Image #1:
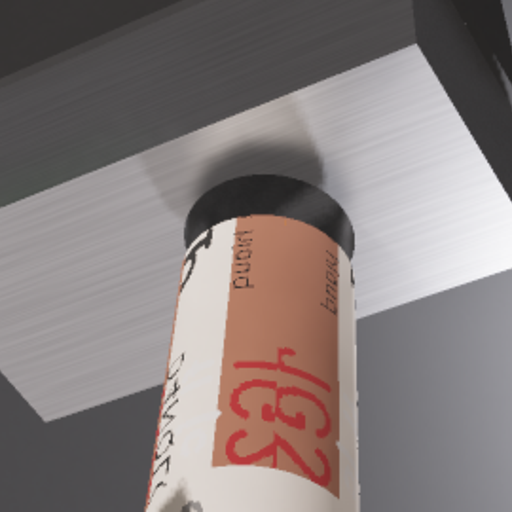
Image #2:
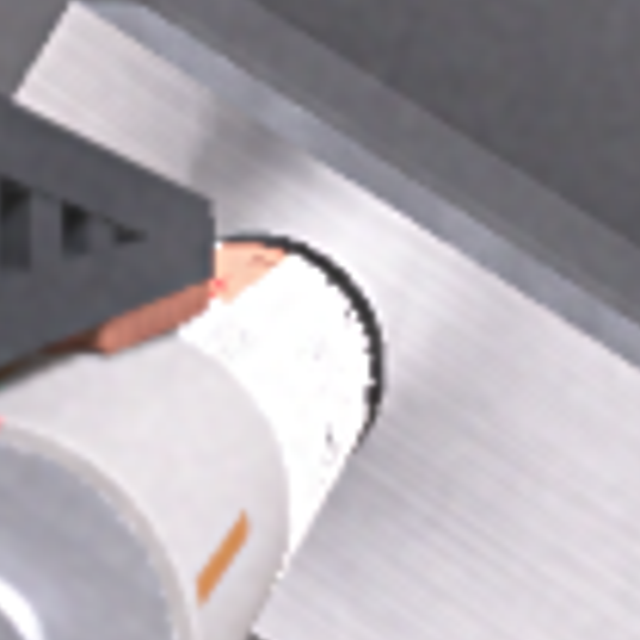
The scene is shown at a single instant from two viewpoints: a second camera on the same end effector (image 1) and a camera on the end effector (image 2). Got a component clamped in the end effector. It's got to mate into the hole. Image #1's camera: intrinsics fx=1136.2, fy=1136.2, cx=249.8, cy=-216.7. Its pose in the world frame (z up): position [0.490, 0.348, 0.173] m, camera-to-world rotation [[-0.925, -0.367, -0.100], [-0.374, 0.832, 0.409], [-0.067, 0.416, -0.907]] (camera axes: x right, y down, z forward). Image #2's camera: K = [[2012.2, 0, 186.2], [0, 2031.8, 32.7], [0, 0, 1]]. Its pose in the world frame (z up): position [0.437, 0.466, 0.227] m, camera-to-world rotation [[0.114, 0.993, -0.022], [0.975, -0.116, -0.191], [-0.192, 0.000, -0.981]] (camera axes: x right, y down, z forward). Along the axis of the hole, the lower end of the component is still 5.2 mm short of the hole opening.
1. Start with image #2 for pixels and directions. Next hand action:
It's lined up and straight, so slide it straight in.
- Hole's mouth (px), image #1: [269, 239]
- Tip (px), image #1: [267, 277]
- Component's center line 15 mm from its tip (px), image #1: [259, 407]
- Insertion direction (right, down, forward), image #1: [0.07, -0.42, 0.91]
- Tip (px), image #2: [242, 374]
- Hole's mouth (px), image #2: [257, 362]
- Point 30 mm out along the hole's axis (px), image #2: [177, 445]
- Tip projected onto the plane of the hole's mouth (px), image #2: [254, 362]
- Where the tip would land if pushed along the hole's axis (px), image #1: [270, 238]
